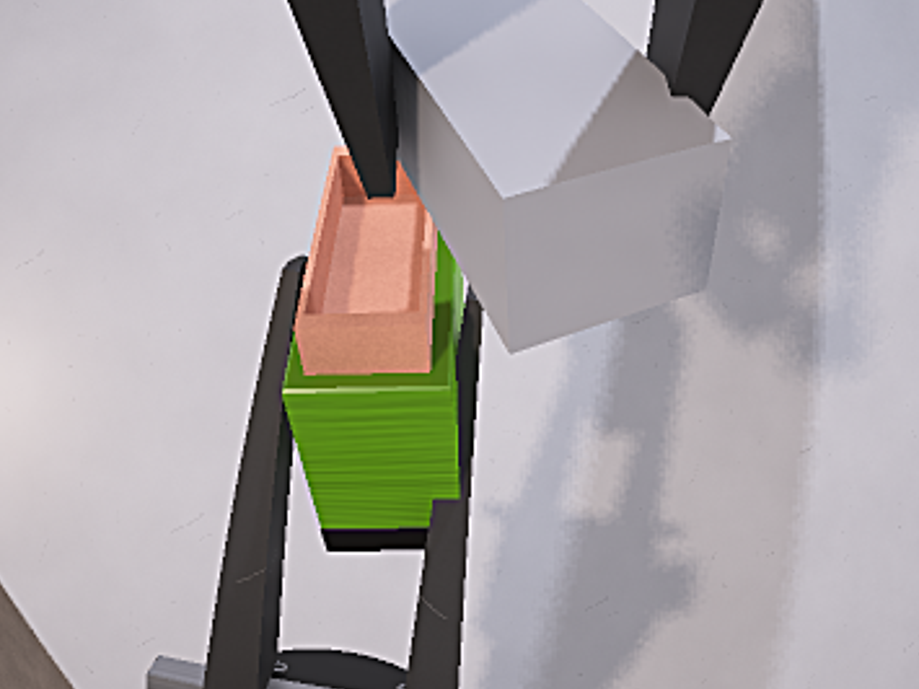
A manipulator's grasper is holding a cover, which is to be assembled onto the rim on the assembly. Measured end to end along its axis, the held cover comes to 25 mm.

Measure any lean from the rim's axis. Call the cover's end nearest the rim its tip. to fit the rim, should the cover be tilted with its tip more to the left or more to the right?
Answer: left
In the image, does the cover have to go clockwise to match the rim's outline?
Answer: Yes.
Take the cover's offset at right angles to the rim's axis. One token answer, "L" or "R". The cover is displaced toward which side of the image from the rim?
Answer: R
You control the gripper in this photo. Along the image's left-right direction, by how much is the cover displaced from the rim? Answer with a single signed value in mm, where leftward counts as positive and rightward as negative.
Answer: -24.3 mm
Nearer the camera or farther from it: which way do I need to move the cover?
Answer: Farther from it.
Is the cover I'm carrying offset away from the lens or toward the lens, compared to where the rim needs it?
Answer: It's offset toward the lens.
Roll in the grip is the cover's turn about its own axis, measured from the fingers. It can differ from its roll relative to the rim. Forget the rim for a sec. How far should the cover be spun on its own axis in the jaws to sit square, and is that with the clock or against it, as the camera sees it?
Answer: 22 degrees with the clock
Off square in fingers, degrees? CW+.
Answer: -22°
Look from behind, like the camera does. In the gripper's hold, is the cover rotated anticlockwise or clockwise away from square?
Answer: It's rotated anticlockwise by 22 degrees.
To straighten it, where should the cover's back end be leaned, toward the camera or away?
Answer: It should be leaned away from the camera.
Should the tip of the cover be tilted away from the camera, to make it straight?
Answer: No
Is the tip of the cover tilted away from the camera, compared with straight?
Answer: Yes
